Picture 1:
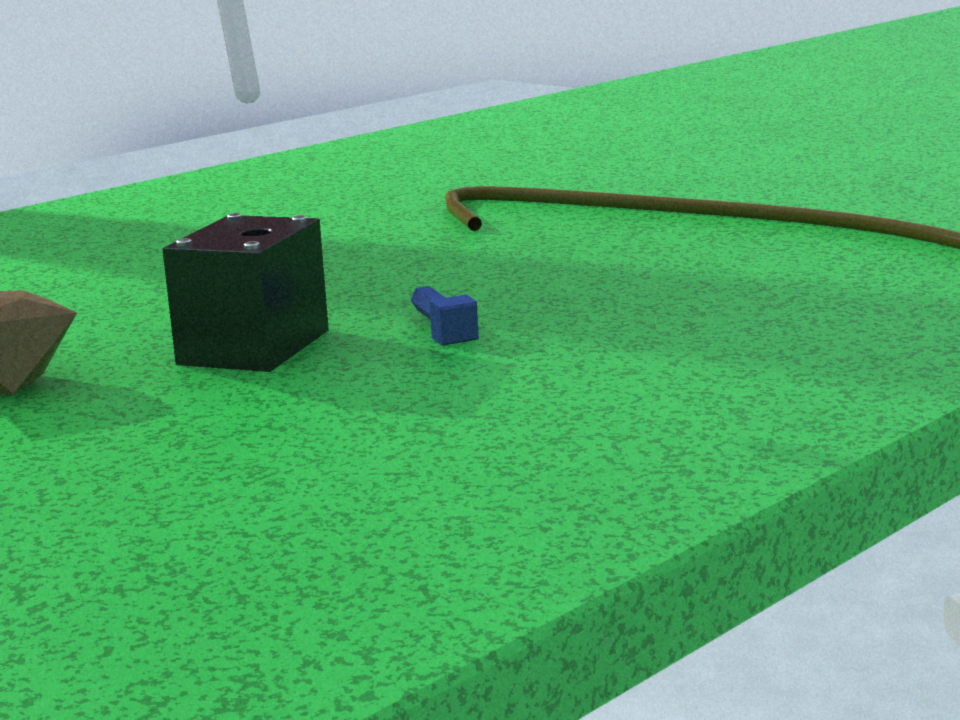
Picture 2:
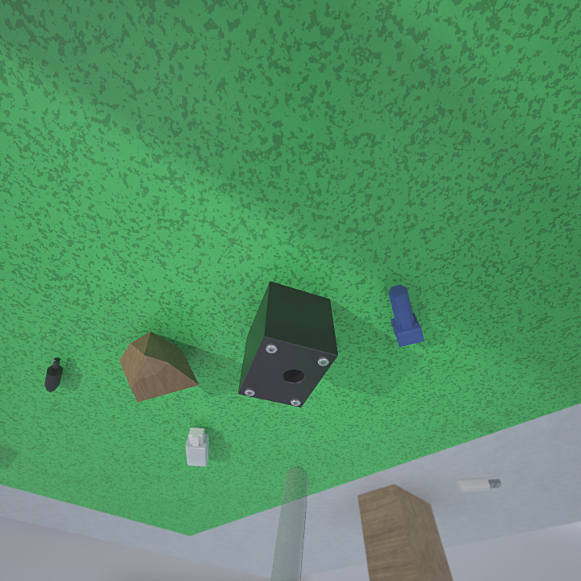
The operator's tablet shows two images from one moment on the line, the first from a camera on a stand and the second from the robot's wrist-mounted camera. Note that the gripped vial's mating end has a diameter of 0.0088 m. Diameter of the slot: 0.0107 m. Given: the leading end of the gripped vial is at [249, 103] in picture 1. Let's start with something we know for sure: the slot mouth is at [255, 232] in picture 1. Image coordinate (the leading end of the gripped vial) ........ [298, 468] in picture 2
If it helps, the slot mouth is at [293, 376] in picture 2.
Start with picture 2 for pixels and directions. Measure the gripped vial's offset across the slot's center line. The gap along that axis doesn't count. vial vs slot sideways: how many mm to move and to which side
1.7 mm, left
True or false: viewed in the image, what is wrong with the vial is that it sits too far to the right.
True
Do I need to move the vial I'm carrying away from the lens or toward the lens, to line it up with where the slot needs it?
I need to move it away from the lens.
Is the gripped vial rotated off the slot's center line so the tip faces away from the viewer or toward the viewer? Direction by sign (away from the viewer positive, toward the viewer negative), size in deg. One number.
11
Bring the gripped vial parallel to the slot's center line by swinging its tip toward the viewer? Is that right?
Yes
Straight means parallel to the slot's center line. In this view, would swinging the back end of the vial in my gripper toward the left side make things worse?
Yes
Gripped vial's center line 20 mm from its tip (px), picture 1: [238, 44]
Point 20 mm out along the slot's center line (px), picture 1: [250, 176]
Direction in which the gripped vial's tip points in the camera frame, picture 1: [0.17, 0.98, 0.14]
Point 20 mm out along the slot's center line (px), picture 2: [293, 413]
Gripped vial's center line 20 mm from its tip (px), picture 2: [291, 526]
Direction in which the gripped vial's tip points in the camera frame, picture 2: [0.13, -0.45, 0.88]
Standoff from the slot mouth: 45.0 mm
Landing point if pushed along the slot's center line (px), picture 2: [297, 373]
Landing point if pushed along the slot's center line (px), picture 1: [261, 229]
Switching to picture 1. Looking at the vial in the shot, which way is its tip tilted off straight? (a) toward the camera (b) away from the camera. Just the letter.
a
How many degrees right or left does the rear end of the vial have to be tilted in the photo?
5° right.
